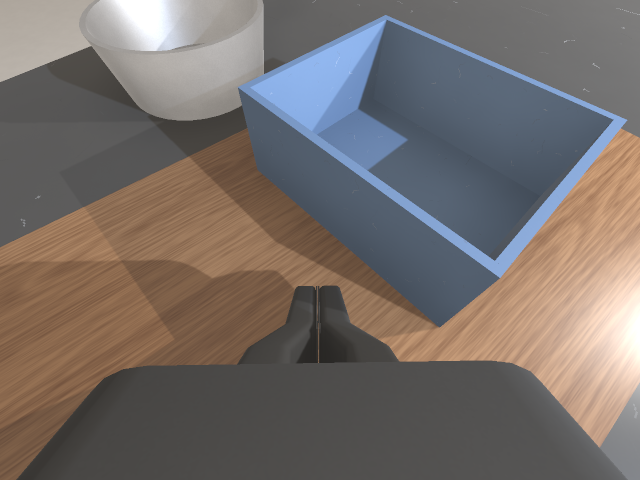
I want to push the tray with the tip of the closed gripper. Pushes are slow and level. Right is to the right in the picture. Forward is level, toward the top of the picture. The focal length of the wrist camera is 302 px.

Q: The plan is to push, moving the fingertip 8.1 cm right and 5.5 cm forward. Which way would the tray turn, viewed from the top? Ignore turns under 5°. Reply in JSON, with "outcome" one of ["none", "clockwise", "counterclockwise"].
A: {"outcome": "counterclockwise"}

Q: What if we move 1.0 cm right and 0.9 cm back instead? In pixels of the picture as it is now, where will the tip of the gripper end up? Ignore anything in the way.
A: (343, 329)
